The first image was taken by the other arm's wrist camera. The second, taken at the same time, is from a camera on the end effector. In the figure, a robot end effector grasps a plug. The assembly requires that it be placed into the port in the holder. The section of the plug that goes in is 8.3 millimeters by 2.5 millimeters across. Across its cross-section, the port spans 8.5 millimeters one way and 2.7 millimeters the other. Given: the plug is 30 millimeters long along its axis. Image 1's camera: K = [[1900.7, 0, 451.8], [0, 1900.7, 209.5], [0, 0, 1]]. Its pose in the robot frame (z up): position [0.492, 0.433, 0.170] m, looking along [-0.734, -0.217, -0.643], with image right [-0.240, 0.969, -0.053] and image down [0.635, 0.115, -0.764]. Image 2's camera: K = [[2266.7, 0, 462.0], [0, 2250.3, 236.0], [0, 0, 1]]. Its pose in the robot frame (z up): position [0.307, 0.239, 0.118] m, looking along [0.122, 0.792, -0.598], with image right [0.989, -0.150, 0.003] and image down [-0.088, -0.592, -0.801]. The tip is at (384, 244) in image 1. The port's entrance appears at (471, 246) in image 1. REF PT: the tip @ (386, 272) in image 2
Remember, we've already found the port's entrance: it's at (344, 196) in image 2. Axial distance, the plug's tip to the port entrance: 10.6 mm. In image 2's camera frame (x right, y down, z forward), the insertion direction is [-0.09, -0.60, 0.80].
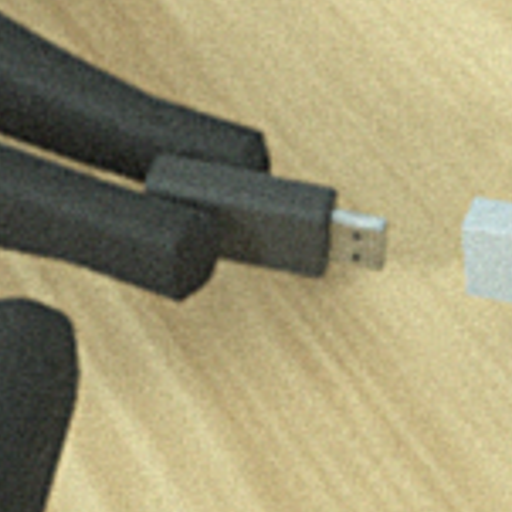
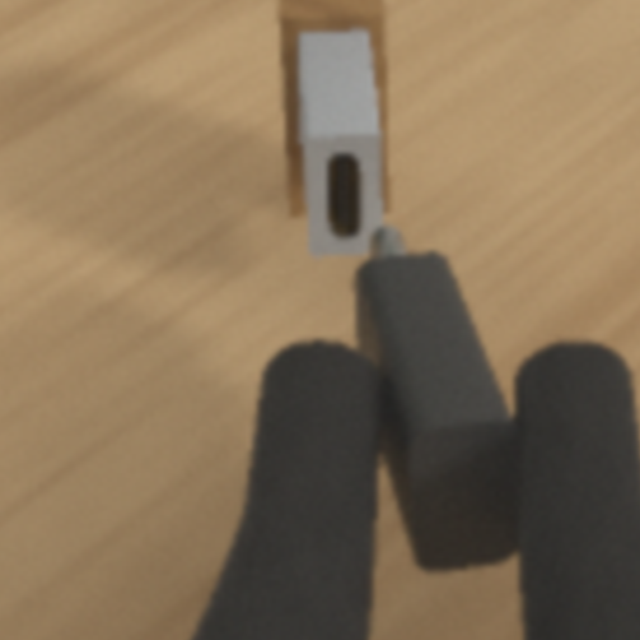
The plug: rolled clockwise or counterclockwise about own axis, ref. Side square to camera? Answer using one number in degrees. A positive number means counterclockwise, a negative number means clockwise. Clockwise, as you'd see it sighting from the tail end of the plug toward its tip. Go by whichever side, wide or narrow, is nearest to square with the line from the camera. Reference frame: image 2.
-14.5
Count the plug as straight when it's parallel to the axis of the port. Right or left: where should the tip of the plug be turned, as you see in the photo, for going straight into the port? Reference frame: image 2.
right
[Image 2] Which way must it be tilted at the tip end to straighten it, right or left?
right
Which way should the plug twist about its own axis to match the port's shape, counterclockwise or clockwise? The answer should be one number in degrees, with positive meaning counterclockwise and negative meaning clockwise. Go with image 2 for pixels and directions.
-0.2
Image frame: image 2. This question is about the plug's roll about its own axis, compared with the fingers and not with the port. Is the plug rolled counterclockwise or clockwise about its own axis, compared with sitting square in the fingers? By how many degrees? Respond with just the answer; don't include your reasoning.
Counterclockwise, 1.4°
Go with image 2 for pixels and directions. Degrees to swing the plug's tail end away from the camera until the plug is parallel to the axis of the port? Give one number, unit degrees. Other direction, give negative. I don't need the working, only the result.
+7.7
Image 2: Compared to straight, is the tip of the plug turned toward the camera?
No
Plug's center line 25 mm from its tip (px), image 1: (192, 207)
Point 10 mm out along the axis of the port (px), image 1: (395, 233)
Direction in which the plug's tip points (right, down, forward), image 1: [0.98, 0.19, -0.09]
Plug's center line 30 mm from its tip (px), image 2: (465, 497)
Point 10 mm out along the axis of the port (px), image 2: (351, 272)
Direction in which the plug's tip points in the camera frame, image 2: [-0.20, -0.47, 0.86]
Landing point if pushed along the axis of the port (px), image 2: (378, 191)
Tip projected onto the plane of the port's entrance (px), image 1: (465, 258)
